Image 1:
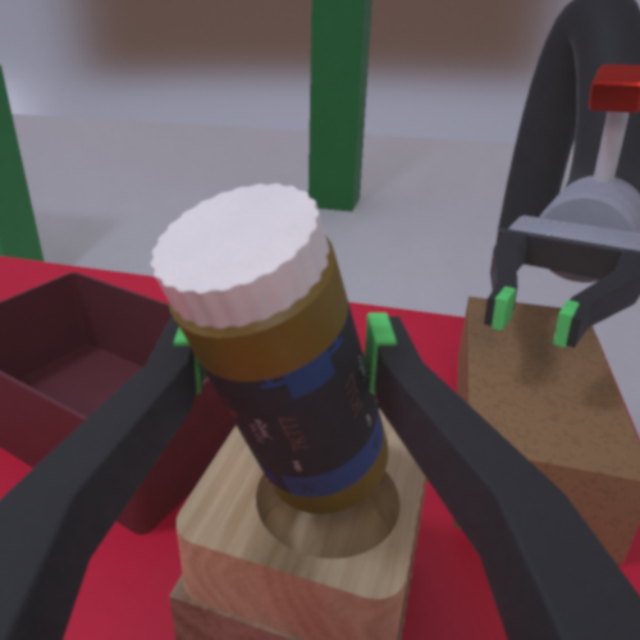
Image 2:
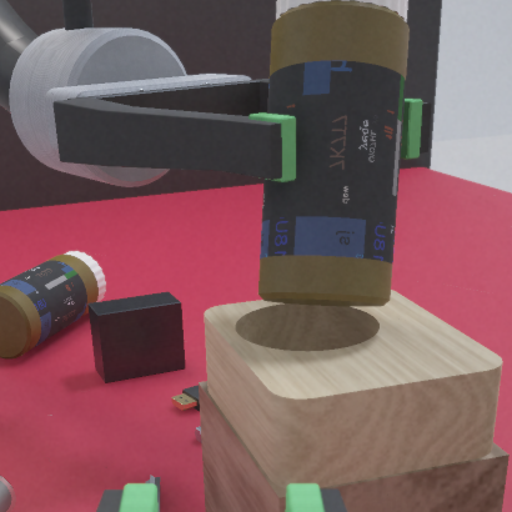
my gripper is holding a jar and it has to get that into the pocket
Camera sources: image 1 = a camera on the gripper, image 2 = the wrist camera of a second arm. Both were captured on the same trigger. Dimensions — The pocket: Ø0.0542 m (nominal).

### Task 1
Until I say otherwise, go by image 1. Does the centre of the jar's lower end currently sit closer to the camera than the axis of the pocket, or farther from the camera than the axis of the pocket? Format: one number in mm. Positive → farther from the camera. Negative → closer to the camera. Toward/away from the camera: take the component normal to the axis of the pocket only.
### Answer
9.0
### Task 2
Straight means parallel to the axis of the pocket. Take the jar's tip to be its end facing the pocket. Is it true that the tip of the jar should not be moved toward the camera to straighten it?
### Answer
No
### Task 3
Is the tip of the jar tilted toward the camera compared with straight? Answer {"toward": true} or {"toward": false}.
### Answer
{"toward": false}
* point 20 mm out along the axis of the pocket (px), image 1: (329, 455)
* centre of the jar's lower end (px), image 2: (323, 302)
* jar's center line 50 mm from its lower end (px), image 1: (292, 373)
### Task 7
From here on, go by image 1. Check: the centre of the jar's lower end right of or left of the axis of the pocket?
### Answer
left
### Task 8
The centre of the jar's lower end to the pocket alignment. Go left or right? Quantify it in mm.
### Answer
right, 0.8 mm
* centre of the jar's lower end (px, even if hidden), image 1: (327, 456)
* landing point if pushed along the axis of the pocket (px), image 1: (326, 477)
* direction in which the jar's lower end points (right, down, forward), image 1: [0.26, 0.72, 0.64]
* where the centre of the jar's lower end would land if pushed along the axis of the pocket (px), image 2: (322, 331)
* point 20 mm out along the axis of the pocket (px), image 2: (307, 272)
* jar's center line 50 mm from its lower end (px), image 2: (332, 160)
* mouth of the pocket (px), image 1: (327, 495)
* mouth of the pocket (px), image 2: (307, 325)
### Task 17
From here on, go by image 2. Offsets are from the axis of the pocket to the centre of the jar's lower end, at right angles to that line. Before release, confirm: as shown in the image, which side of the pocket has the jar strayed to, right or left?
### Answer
Right
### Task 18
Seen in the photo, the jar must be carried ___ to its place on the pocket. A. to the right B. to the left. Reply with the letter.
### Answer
B
